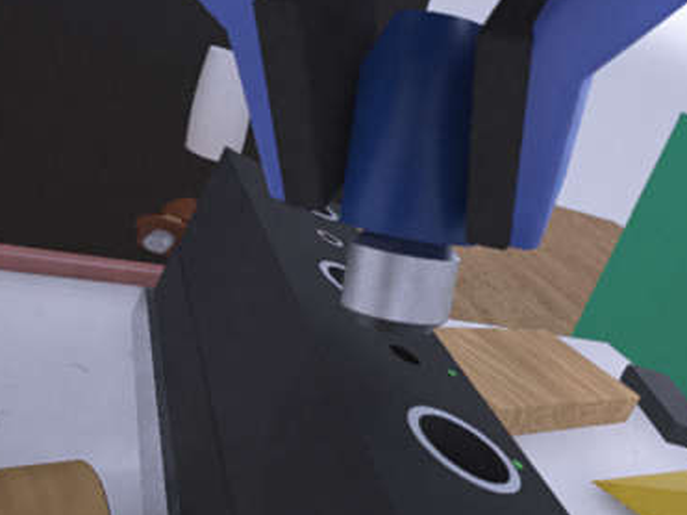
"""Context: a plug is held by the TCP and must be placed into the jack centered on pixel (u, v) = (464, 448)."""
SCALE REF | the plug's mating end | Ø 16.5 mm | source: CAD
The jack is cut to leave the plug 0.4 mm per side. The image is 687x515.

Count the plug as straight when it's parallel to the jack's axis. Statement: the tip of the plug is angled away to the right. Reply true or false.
true

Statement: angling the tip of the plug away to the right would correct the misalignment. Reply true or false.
false

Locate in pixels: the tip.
[392, 325]

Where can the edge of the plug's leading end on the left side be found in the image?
[356, 317]

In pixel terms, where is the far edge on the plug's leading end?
[399, 319]

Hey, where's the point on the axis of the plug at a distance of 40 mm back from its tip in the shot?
[441, 38]

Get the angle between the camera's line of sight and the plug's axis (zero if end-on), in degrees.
78°

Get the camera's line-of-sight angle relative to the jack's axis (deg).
70°

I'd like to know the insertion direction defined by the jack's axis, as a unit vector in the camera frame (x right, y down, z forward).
[-0.52, 0.78, 0.33]

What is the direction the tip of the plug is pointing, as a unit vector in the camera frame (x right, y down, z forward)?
[-0.18, 0.93, 0.31]

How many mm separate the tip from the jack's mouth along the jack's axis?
10.0 mm

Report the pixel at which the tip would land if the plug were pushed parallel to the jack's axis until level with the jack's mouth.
[359, 378]
